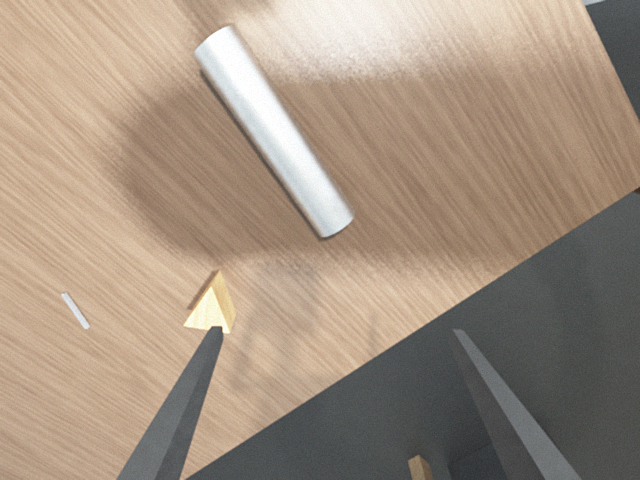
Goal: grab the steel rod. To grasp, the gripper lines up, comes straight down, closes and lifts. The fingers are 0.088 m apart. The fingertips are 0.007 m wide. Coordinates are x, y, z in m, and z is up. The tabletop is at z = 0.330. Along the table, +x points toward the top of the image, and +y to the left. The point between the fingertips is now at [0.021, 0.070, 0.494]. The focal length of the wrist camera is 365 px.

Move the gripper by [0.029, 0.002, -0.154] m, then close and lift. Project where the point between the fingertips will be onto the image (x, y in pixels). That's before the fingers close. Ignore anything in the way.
[324, 167]

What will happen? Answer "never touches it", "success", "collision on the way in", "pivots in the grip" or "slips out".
pivots in the grip

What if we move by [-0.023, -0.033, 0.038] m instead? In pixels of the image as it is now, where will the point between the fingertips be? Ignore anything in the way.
[445, 469]

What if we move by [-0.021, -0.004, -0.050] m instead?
[338, 304]
